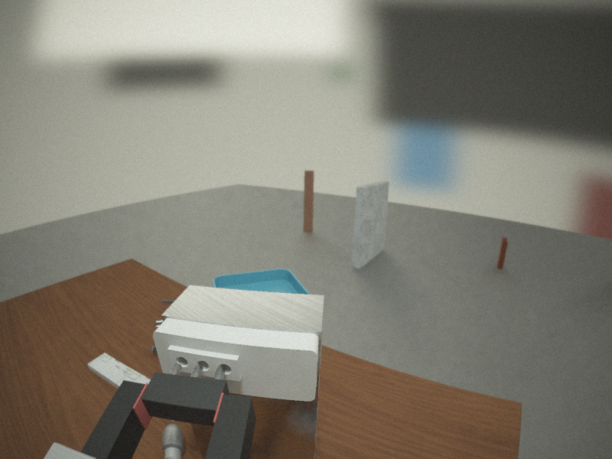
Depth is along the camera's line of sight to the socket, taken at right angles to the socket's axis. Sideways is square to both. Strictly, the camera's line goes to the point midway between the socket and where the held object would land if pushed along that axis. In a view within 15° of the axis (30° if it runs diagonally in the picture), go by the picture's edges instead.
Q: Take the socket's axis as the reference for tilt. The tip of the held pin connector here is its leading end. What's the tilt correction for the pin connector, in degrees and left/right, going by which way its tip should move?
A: 5° right
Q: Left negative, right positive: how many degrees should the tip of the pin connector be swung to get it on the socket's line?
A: 5°
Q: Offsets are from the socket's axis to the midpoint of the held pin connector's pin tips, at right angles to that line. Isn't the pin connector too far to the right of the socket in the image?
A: No
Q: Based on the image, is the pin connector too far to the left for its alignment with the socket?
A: Yes
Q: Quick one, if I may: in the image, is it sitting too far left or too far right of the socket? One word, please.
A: left
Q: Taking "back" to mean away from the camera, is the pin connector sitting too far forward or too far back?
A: too far back
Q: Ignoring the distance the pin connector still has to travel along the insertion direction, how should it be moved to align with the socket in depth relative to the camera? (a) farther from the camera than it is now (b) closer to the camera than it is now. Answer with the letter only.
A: b
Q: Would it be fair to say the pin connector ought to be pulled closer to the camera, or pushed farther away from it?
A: pulled
